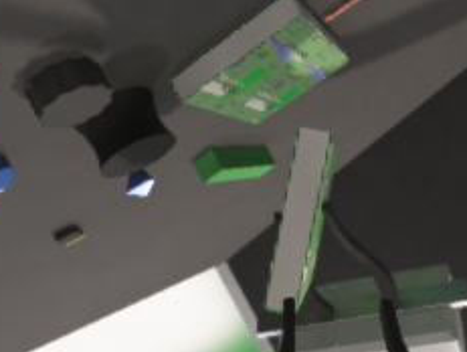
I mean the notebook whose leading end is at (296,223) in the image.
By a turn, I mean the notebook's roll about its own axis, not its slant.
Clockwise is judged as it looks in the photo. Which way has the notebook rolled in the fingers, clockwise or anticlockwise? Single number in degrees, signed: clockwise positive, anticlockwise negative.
24
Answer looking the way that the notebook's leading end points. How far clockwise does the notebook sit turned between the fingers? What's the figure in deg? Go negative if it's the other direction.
-24
